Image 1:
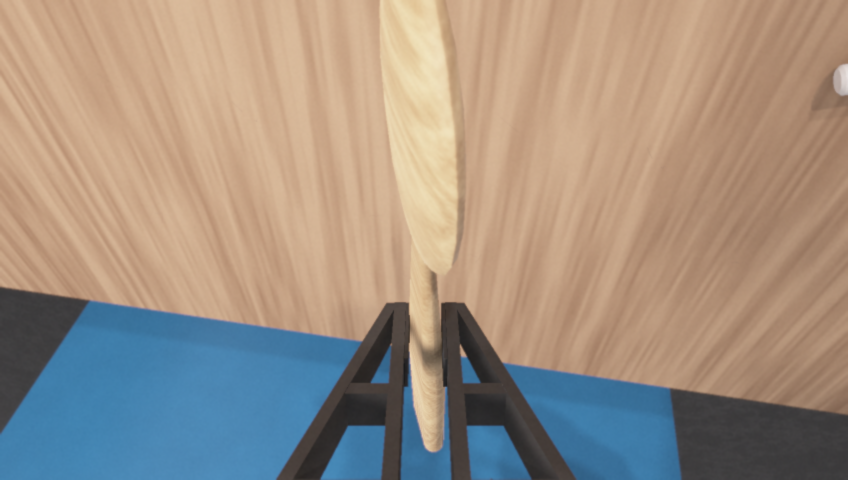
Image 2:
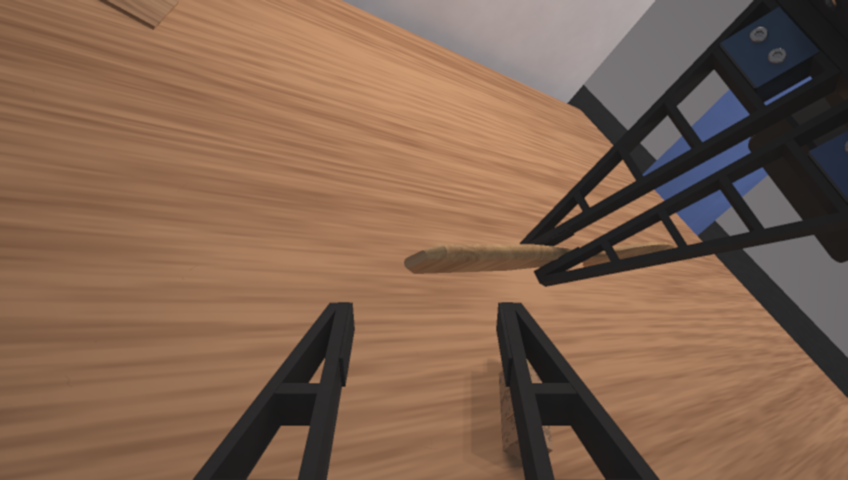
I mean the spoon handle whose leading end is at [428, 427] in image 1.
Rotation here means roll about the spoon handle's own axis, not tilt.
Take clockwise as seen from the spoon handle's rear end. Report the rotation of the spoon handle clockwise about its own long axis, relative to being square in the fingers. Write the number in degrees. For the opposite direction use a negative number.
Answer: -15
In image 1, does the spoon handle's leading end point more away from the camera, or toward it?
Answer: away
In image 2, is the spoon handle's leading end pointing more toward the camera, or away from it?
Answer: toward
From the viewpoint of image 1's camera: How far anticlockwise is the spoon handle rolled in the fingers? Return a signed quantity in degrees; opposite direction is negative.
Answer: 15
